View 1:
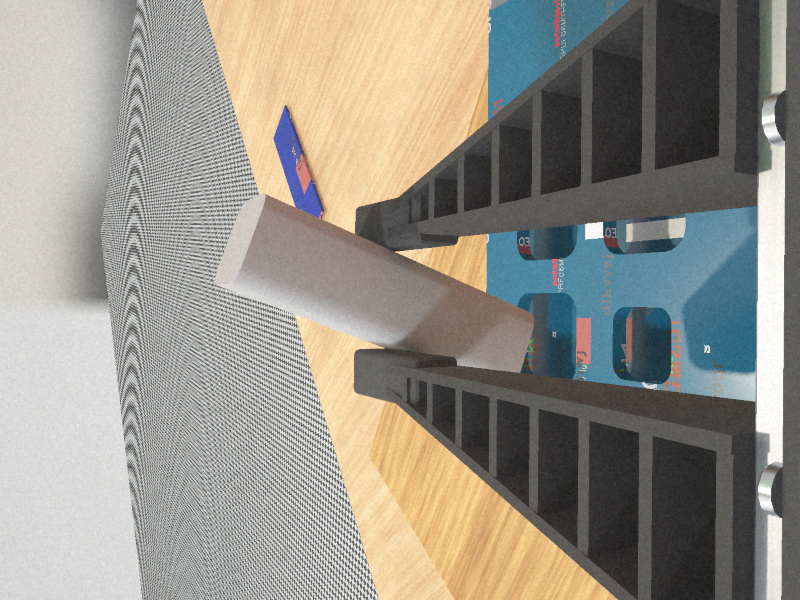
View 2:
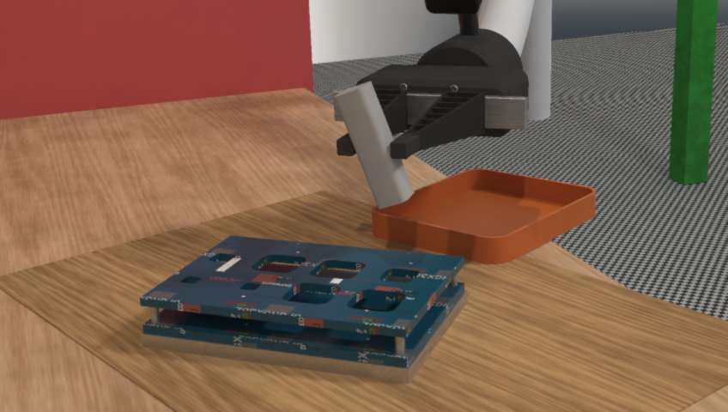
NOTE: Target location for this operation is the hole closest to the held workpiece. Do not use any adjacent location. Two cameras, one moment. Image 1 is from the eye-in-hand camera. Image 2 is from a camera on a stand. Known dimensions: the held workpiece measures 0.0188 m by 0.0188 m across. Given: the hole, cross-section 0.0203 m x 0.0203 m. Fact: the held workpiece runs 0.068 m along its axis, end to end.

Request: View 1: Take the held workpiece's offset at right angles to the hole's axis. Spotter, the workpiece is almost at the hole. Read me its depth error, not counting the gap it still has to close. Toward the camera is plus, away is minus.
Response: -0.9 mm
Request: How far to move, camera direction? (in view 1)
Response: 0.9 mm toward the camera.
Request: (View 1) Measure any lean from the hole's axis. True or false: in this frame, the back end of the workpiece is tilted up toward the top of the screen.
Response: True
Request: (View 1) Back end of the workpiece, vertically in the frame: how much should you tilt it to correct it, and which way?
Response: 20°, down
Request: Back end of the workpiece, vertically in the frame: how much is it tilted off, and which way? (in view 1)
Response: 20°, up
